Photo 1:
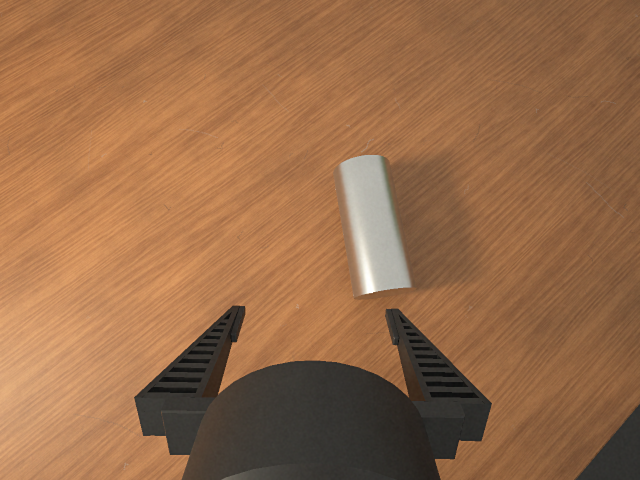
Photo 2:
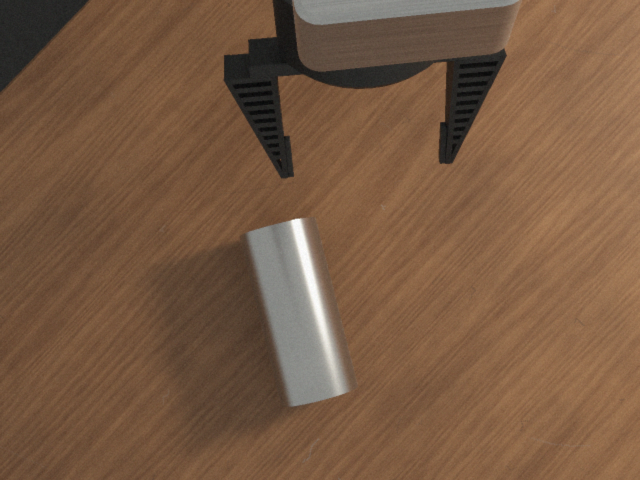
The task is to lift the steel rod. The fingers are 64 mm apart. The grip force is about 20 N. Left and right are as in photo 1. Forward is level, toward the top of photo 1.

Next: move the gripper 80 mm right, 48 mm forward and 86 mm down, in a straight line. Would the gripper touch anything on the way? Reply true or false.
true

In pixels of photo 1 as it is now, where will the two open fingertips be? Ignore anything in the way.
(383, 254) and (473, 255)
